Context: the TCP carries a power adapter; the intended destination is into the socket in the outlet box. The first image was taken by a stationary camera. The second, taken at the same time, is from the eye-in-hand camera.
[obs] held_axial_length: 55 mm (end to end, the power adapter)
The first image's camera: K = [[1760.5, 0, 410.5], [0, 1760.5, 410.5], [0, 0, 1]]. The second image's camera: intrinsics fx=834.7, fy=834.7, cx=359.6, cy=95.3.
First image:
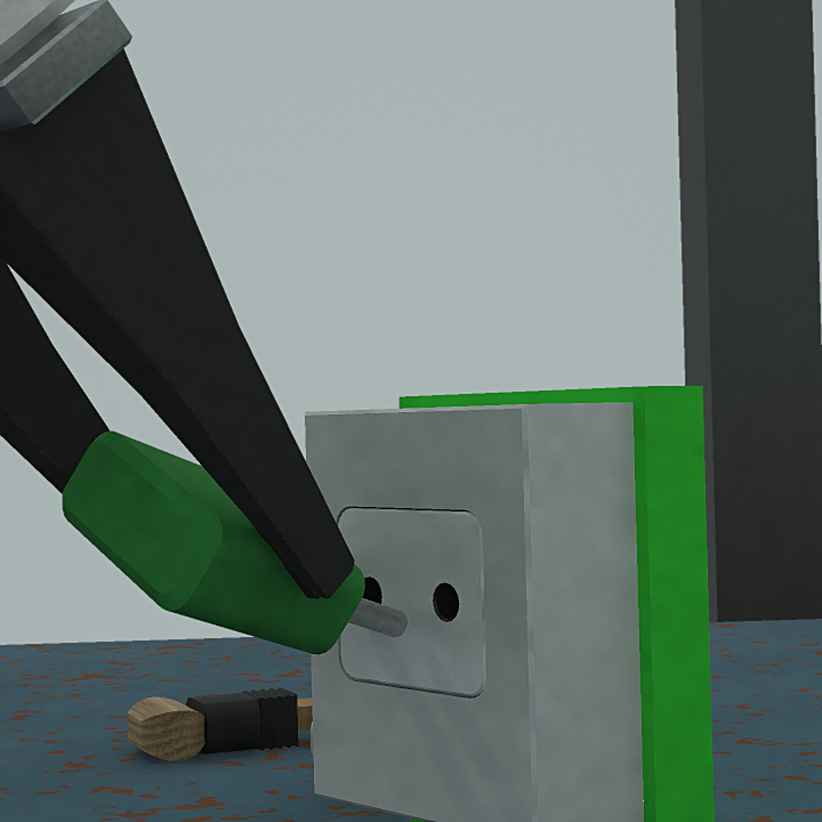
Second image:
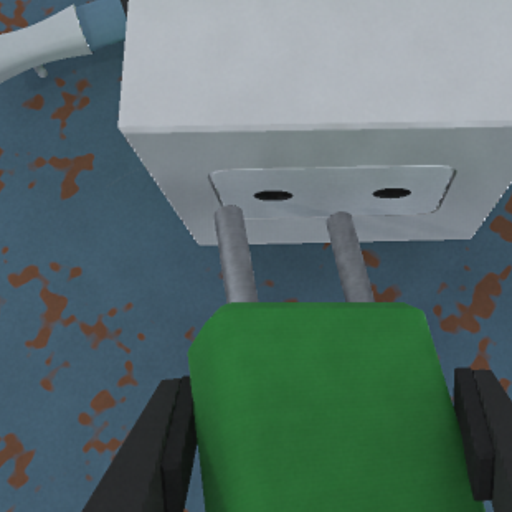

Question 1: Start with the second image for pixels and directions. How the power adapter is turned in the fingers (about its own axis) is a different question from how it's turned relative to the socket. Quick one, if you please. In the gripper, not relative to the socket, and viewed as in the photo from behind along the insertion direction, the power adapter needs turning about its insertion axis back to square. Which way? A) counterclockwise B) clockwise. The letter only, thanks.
A
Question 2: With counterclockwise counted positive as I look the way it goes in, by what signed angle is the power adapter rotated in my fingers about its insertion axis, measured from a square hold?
-24°
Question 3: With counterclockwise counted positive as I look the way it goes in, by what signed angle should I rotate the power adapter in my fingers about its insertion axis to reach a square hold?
24°
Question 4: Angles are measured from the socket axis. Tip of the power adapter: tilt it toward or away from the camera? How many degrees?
Toward, 18°
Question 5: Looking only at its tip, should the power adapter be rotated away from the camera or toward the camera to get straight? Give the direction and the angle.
Toward the camera, 18°
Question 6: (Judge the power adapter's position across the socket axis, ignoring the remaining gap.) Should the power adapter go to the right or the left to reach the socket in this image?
The right
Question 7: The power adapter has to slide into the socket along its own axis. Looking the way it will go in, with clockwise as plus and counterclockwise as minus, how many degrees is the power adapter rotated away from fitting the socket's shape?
+26°
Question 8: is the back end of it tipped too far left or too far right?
right
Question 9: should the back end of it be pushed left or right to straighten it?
left
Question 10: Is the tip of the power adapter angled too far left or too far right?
Too far left
